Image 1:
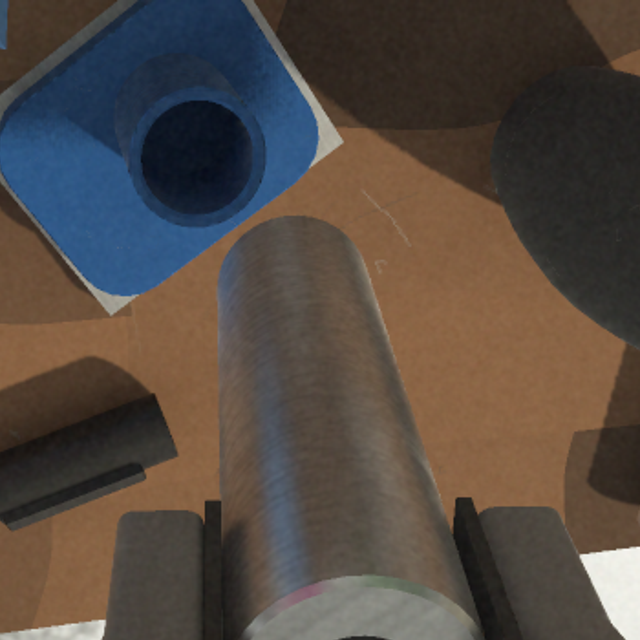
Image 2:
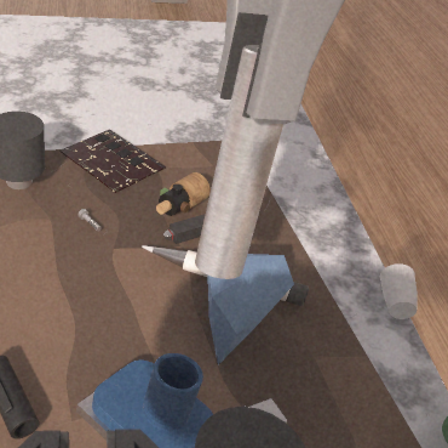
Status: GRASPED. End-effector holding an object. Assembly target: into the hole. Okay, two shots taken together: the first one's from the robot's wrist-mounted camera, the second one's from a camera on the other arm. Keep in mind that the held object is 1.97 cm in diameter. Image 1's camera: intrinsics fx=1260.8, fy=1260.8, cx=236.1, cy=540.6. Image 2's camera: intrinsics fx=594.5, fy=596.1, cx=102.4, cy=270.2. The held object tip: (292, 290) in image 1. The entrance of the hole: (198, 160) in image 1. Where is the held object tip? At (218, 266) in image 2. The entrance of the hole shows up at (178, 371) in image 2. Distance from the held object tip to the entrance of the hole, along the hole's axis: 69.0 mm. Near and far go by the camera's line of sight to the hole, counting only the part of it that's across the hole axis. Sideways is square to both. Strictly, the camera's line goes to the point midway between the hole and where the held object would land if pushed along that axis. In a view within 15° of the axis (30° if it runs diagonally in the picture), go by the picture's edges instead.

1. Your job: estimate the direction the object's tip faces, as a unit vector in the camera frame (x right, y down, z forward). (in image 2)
[-0.11, 0.85, 0.52]

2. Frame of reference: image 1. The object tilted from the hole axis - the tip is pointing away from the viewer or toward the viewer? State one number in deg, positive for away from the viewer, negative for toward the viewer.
5

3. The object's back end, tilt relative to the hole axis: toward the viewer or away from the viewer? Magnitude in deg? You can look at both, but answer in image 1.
5° toward

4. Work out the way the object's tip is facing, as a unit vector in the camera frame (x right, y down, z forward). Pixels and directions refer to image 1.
[-0.02, -0.52, 0.86]

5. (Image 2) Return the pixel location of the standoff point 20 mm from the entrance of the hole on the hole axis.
(187, 343)

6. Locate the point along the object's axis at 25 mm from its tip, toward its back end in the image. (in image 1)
(305, 367)

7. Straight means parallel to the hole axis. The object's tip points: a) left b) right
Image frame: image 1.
b

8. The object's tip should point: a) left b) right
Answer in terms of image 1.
a

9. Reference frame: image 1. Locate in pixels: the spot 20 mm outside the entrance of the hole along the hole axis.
(215, 192)

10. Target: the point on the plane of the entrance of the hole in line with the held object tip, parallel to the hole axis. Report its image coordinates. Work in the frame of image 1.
(212, 153)

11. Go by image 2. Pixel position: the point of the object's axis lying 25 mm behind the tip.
(232, 210)

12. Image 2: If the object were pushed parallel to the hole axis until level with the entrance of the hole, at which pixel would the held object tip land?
(182, 375)

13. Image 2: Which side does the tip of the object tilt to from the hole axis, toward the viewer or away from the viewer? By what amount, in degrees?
8° toward

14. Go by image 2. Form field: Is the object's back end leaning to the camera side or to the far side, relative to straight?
The back end leans 8° to the far side.
